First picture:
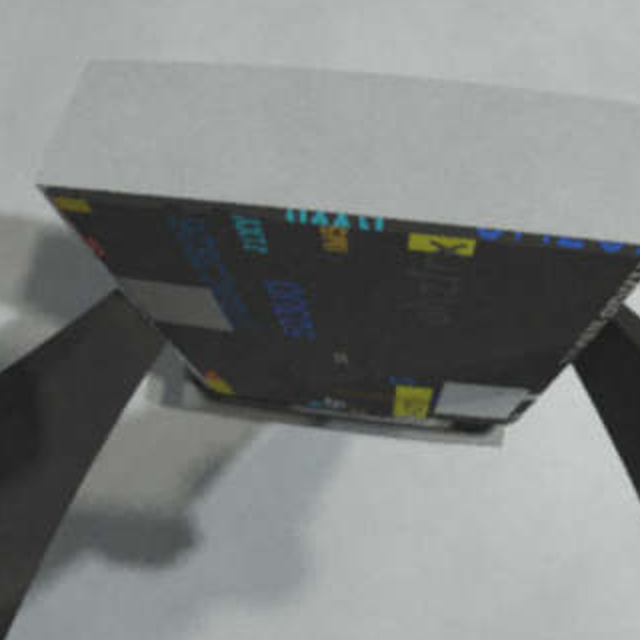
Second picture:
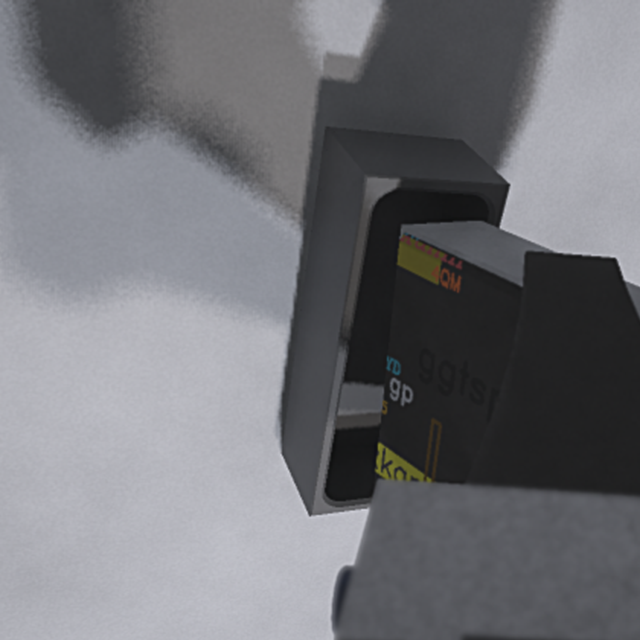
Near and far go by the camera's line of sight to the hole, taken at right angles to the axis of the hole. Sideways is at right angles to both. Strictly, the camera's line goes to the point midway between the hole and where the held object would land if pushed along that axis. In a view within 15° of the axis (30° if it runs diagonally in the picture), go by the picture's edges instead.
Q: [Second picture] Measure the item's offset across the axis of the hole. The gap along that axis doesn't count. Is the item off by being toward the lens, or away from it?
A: Away from the lens, 3 mm.

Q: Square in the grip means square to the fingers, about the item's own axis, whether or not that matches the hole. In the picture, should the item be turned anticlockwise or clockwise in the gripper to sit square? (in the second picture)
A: anticlockwise

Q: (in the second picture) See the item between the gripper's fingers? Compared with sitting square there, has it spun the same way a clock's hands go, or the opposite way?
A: It has spun the same way as a clock's hands, by 6.6°.

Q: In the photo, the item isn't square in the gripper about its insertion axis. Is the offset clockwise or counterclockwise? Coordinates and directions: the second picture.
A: Clockwise

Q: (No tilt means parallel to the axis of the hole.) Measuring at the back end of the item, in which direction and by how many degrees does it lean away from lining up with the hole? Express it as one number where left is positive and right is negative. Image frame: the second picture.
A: -17.4°
